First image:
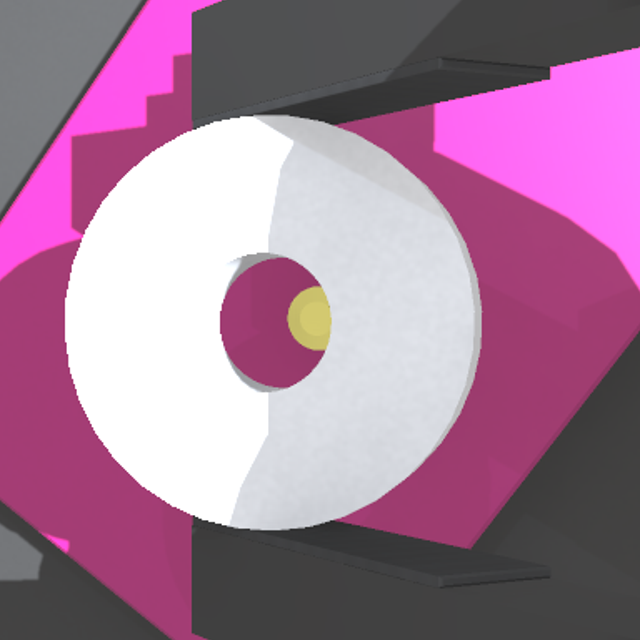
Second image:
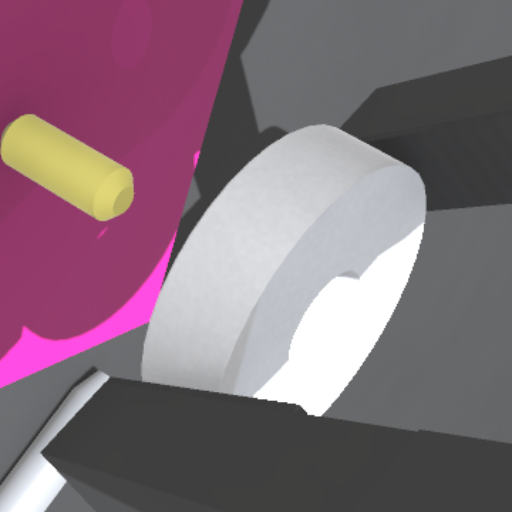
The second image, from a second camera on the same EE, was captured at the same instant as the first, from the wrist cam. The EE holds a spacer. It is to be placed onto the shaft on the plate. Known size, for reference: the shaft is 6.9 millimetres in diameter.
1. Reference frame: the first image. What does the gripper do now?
It's lined up and straight, so slide it straight on.
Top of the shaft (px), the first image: x=316, y=318
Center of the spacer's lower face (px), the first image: x=283, y=322
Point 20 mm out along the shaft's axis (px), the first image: x=280, y=322
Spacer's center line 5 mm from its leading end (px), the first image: x=272, y=322
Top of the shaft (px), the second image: x=123, y=200
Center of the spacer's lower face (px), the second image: x=252, y=277
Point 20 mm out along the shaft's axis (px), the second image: x=260, y=281
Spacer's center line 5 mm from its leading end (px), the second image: x=289, y=299
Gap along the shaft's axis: 19 mm
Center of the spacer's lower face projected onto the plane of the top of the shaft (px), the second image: x=123, y=200
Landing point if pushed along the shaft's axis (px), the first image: x=317, y=318
